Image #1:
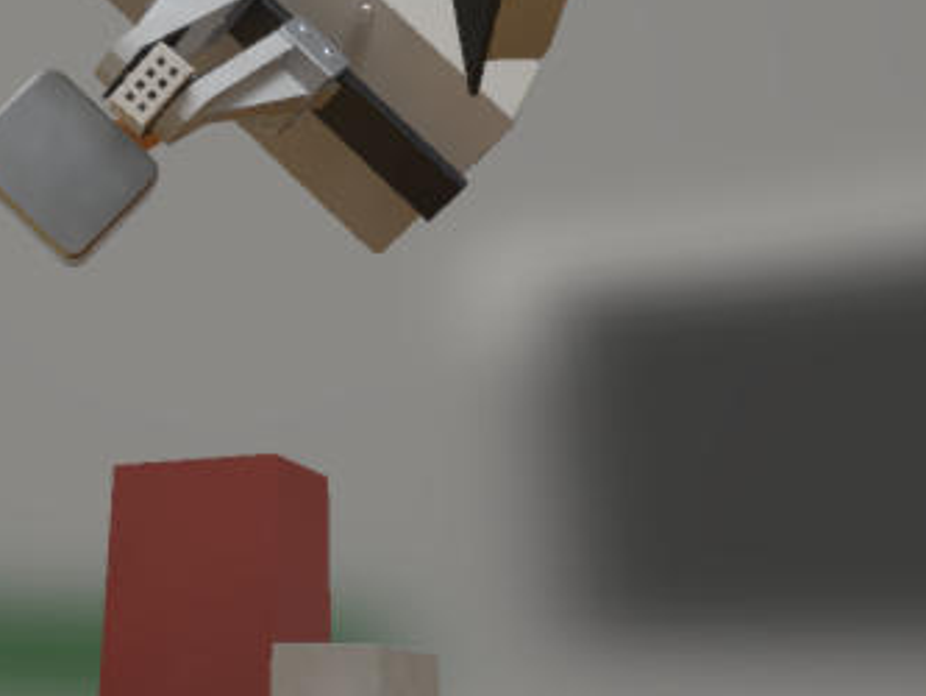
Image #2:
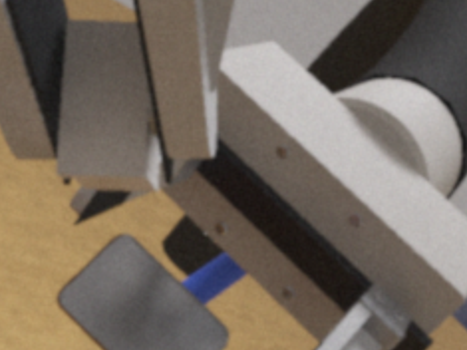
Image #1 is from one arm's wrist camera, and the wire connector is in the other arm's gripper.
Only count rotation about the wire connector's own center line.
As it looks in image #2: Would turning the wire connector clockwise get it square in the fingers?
no

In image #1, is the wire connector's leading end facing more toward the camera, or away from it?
toward
